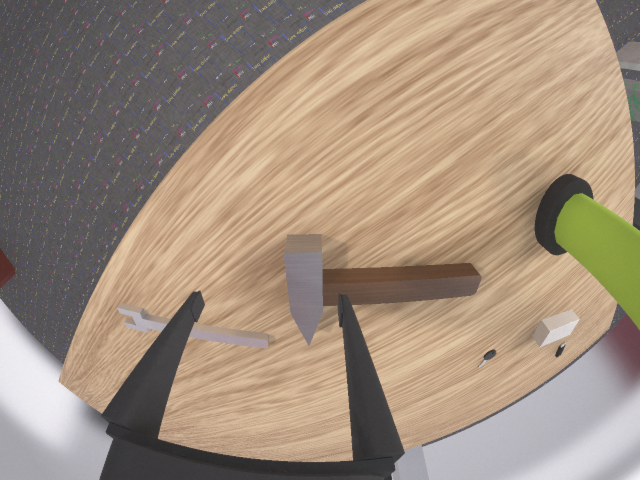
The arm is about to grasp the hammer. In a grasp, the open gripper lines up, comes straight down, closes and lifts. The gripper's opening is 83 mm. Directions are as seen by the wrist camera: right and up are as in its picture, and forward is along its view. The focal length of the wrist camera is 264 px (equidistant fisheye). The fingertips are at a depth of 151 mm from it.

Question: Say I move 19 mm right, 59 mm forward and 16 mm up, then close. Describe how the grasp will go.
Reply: It's held firmly, and lifts cleanly.

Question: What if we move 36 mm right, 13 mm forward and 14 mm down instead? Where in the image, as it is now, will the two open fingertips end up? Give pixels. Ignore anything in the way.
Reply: [262, 316] and [390, 314]

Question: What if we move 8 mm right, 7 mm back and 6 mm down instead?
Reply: [211, 310] and [353, 313]

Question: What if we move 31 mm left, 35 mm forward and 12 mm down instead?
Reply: [187, 300] and [290, 304]

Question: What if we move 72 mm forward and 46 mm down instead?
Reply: [240, 330] and [331, 332]

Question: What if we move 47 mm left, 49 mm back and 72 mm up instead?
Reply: [94, 171] and [232, 152]

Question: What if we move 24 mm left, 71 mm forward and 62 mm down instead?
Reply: [217, 344] and [305, 349]

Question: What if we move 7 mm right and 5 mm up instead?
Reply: [212, 290] and [350, 292]

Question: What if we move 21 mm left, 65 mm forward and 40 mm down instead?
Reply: [215, 324] and [307, 328]
